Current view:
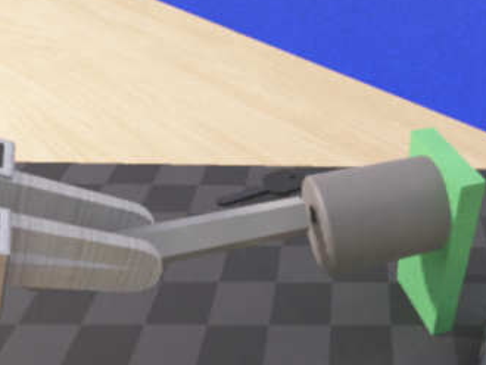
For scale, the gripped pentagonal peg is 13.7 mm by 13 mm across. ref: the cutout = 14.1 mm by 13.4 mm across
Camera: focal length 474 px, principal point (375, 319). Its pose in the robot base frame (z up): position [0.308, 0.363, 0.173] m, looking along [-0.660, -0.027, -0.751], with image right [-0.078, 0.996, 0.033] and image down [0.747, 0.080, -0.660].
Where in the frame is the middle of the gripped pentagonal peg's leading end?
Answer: (304, 215)
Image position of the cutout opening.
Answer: (314, 223)
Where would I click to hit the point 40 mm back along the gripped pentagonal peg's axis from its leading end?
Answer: (191, 237)
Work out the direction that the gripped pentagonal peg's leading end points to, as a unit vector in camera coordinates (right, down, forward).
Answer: [0.93, -0.26, 0.28]
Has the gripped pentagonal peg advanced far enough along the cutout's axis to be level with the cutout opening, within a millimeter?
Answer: no
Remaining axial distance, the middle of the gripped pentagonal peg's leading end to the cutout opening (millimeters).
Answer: 4 mm
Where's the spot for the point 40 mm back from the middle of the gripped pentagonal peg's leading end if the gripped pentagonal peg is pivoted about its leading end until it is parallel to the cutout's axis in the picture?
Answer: (191, 238)
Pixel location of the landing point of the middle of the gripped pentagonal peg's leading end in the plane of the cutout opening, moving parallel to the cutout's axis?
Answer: (314, 213)
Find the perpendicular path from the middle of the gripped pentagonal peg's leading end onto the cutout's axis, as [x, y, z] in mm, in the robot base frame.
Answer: [-0.5, -0.2, -4.9]
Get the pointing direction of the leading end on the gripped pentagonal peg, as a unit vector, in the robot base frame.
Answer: [-0.45, 0.89, -0.01]
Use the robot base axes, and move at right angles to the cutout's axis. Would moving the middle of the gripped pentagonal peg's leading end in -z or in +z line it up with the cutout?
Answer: -z
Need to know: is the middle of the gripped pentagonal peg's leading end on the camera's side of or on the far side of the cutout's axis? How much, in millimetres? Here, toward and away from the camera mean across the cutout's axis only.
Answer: Unclear from this view: probably between 12 mm to the camera's side and 0 mm. I'd look again from closer, or from another side.
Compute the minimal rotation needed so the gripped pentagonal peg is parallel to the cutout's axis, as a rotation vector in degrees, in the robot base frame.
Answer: [0, 0, 0]
